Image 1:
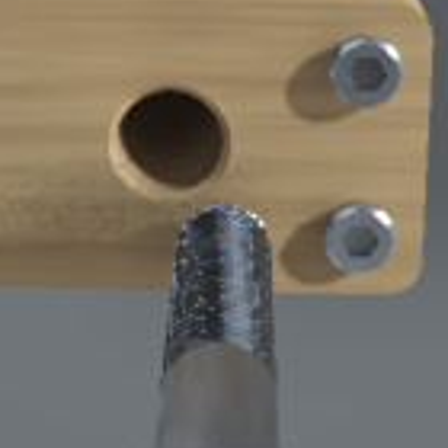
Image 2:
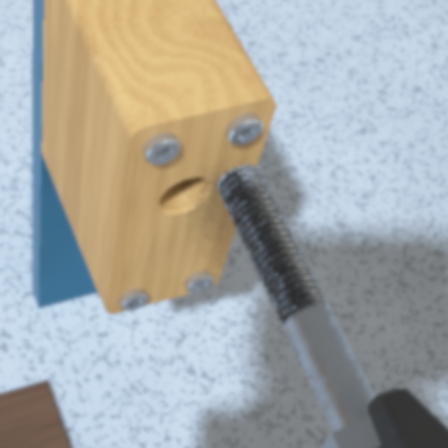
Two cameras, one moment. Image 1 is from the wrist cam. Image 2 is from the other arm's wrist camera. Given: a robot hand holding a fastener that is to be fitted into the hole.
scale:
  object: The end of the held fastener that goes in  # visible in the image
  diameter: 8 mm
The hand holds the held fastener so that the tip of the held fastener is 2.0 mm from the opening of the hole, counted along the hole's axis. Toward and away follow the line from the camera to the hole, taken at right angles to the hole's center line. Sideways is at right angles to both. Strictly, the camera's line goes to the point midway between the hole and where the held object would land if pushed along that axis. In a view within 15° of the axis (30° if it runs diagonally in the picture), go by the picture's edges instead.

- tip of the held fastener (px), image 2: (237, 177)
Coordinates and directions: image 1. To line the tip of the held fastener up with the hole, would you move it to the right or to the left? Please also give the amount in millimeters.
left, 5 mm
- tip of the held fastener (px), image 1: (223, 246)
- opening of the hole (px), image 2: (185, 196)
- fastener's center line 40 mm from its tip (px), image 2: (336, 379)
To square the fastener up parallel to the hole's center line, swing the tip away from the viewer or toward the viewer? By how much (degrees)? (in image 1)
toward, 1 degree
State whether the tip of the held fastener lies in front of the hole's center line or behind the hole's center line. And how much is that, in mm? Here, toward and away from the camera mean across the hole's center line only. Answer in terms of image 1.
behind, 8 mm
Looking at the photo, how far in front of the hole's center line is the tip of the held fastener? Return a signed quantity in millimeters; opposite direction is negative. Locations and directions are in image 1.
-8
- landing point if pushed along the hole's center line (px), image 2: (232, 169)
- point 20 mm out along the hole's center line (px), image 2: (230, 288)
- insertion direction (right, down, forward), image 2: [-0.32, -0.82, 0.48]
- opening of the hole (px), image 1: (169, 144)
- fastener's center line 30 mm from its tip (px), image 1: (218, 403)
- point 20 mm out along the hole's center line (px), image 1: (158, 229)
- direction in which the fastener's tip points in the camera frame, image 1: [0.01, -0.20, 0.98]
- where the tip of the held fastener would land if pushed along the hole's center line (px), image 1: (223, 237)
